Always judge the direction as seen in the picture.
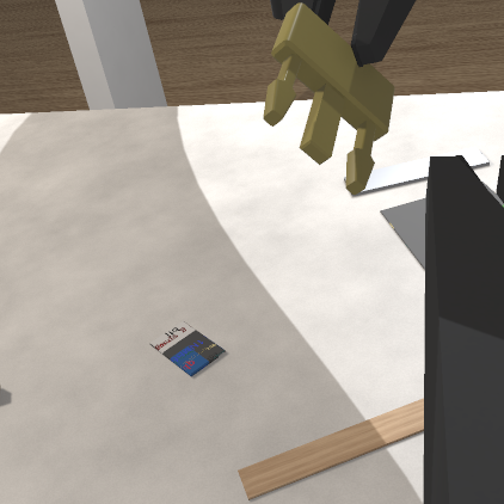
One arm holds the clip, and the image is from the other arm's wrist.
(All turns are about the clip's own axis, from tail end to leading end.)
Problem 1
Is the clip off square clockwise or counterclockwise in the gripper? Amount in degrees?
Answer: Counterclockwise, 28.8°
